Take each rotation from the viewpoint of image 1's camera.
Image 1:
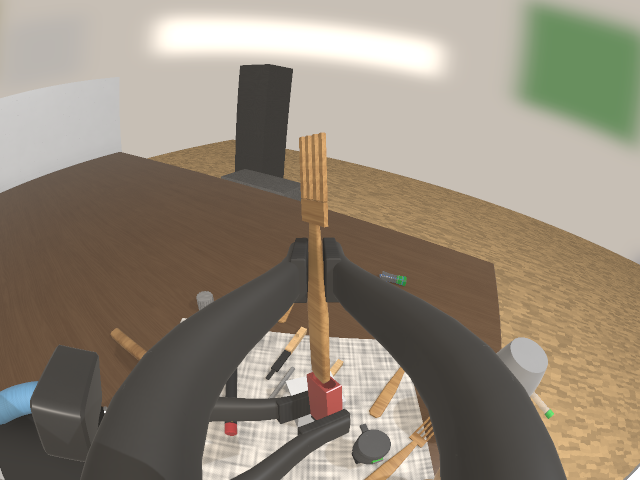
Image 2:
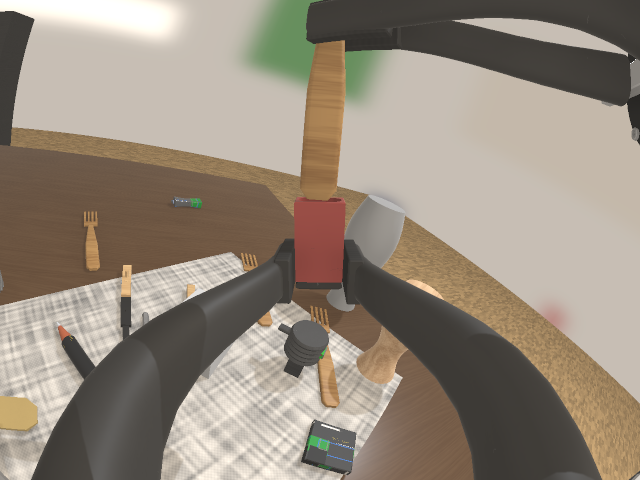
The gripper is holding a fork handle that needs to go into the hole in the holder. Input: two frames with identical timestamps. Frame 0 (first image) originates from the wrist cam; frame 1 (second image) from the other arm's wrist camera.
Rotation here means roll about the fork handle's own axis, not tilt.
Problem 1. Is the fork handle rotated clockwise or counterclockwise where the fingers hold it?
Counterclockwise
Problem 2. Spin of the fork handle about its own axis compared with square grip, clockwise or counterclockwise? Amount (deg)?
31 degrees counterclockwise
